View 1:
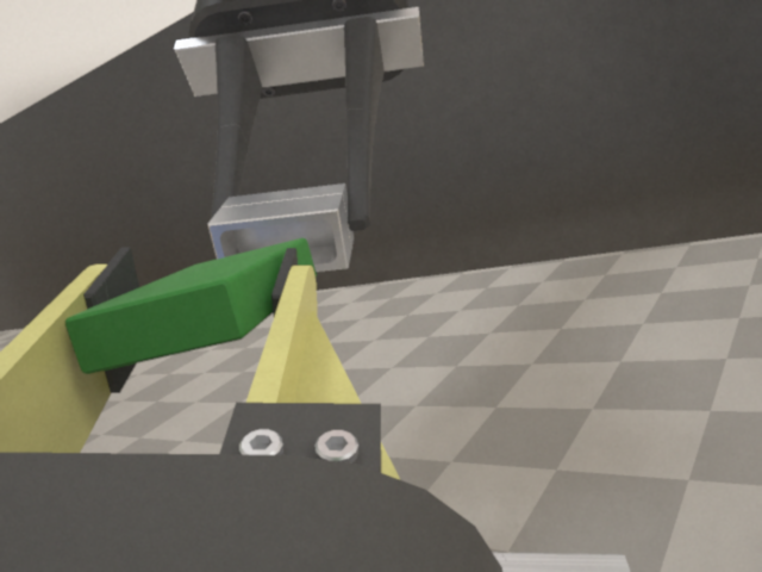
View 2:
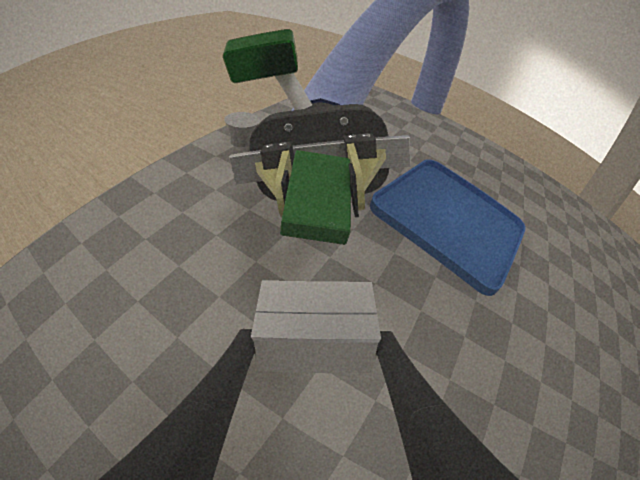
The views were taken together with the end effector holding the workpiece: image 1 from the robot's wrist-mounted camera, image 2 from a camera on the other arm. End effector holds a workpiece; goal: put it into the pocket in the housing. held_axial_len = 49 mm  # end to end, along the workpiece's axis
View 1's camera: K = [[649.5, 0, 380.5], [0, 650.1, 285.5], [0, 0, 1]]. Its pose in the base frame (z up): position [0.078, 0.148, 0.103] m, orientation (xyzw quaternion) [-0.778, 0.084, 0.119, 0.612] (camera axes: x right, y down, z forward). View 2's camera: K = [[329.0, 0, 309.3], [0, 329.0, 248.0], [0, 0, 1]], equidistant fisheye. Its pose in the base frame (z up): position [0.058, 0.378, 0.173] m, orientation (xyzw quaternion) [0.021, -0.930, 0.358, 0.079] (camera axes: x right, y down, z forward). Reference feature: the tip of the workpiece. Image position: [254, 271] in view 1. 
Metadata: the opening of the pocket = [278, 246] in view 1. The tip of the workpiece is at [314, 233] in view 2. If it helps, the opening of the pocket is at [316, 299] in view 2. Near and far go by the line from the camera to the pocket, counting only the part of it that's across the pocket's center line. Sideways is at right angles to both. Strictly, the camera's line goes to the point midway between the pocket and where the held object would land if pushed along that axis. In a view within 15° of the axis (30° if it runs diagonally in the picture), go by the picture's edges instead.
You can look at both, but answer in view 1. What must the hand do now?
Tilt the workpiece's tail end 11.1° right and 10.0° away from the camera, pivoting on its tip. Twist it 8.2° clockwise, as seen from its tail end. Move the workpiece 2.7 mm right and 5.8 mm away from the camera. Then push it straight in.
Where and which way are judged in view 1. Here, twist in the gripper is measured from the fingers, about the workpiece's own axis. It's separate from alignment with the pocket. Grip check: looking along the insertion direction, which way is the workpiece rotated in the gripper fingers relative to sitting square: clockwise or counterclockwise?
Counterclockwise
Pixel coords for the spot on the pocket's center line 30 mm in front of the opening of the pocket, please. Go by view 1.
[255, 297]
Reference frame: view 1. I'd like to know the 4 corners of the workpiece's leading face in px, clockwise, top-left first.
[195, 267], [305, 239], [315, 275], [205, 301]
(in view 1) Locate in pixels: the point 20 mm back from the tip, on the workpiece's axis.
[221, 289]
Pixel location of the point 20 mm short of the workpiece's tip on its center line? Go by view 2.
[318, 199]
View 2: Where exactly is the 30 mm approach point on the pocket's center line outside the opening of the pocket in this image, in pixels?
[317, 246]
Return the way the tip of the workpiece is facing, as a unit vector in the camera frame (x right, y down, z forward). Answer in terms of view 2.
[-0.09, 0.77, -0.63]
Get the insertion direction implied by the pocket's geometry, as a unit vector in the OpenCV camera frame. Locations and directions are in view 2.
[-0.03, 0.59, -0.80]
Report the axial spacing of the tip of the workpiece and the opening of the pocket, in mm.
29.9
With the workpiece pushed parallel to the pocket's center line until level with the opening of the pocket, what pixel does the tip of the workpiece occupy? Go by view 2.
[313, 285]
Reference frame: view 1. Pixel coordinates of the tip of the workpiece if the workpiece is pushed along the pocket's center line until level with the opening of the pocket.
[277, 224]
